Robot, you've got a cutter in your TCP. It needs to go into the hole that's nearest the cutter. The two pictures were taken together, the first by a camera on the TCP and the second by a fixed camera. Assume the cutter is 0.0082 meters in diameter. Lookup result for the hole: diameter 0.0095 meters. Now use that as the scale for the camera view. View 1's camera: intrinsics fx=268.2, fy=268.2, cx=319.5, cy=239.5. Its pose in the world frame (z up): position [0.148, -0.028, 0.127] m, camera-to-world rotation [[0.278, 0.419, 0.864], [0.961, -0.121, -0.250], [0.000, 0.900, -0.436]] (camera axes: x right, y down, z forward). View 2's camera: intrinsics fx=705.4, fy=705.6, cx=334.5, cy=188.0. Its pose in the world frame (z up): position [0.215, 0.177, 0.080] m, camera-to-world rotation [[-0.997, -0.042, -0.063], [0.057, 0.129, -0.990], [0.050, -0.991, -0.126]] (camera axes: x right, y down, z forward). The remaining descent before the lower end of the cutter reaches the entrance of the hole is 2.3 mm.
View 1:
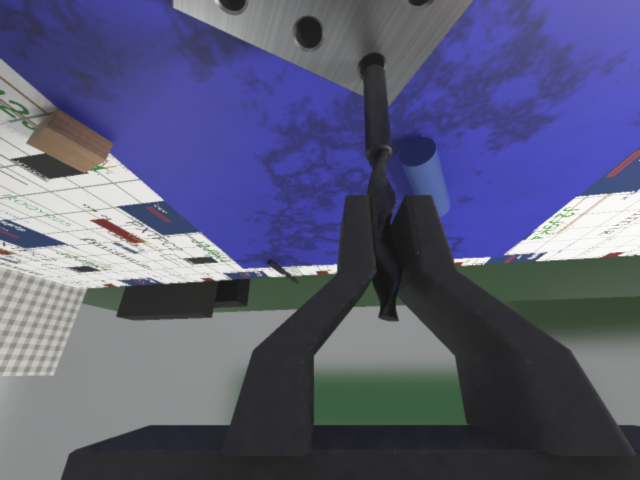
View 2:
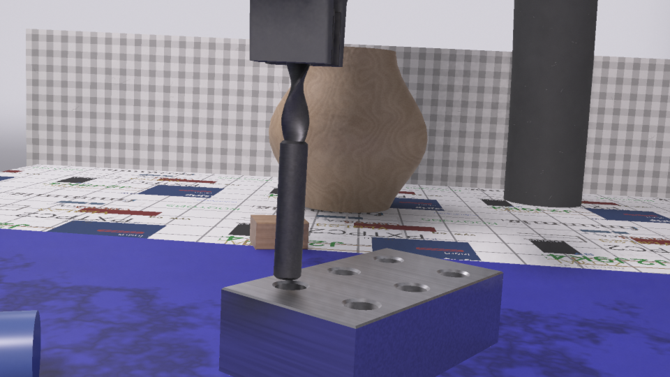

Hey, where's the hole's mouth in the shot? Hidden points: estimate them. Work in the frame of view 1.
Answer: (371, 67)
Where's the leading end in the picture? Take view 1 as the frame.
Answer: (374, 74)
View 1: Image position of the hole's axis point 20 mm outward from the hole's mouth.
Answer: (376, 103)
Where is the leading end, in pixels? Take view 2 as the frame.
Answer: (287, 277)
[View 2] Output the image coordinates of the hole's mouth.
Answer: (290, 285)
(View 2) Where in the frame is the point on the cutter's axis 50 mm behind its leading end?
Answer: (296, 107)
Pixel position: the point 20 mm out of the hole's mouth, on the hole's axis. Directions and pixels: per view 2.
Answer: (293, 218)
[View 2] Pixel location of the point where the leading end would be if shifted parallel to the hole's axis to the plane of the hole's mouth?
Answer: (286, 285)
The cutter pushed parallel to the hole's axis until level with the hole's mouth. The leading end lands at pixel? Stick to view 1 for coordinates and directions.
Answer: (373, 70)
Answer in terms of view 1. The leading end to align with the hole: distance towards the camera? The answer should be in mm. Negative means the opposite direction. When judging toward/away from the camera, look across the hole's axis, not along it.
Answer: 1.2
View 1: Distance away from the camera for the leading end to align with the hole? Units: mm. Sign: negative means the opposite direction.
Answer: -1.2
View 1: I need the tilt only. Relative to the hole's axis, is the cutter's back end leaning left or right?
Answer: left
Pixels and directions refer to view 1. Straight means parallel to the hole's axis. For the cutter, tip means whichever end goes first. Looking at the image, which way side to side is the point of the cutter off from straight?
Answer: Right
